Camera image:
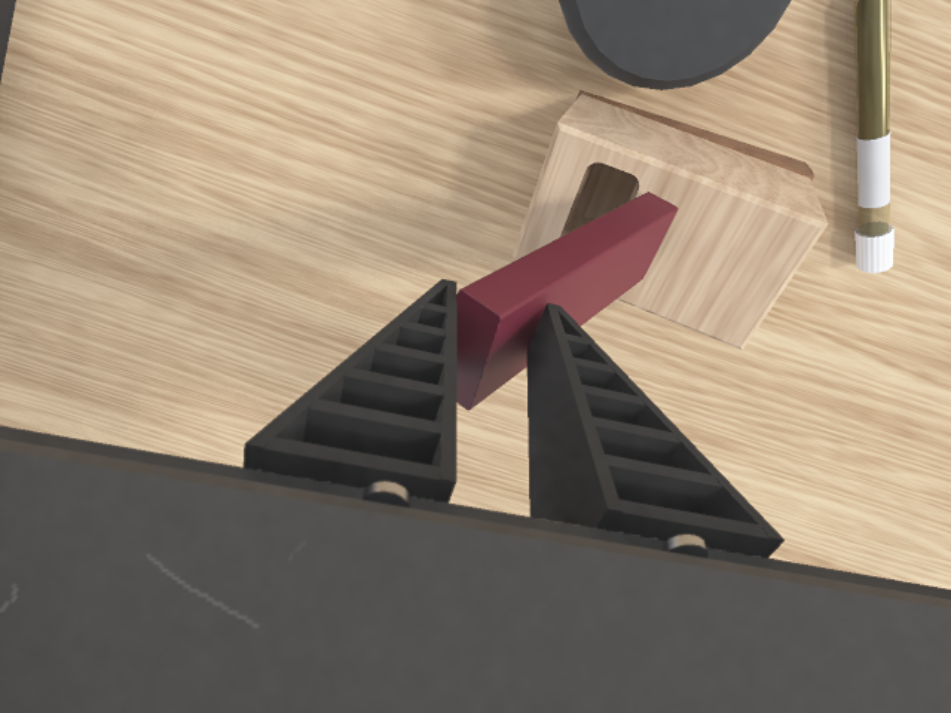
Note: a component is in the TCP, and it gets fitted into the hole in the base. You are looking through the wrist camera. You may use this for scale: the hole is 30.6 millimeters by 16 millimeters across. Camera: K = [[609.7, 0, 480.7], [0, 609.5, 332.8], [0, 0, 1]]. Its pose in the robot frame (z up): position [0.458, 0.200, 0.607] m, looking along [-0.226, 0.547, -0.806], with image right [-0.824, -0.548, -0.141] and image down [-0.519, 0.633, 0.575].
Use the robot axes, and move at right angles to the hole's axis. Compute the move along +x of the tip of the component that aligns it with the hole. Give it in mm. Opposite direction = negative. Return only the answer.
14
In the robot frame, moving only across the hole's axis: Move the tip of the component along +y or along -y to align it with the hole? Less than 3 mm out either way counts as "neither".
+y
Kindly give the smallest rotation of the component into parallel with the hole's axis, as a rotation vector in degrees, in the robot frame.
[7, -18, 0]
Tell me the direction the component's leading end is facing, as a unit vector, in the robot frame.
[-0.46, -0.18, -0.87]
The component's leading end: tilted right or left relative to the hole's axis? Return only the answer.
Right
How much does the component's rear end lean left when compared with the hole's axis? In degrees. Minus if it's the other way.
19.6
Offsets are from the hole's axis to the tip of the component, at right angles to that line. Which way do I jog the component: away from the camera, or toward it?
toward
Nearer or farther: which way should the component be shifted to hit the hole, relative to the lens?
Nearer
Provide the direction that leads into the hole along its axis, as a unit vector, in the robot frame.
[-0.16, -0.05, -0.99]
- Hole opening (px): (596, 216)
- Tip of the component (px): (644, 237)
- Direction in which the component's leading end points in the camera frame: [0.60, -0.37, 0.71]
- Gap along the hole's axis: 3 mm
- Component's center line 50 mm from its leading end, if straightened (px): (625, 324)
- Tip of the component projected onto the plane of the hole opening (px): (645, 233)
